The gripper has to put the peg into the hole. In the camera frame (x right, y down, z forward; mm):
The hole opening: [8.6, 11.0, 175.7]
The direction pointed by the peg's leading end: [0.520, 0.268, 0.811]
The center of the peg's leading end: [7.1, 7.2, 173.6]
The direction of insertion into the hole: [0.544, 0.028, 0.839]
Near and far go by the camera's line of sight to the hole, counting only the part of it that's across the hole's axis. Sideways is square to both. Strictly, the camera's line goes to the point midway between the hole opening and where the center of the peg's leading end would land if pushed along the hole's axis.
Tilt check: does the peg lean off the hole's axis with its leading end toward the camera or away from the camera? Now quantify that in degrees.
away, 1 degree
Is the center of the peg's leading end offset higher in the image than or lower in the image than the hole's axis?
higher
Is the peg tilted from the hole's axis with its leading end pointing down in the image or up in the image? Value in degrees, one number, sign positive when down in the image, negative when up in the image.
14
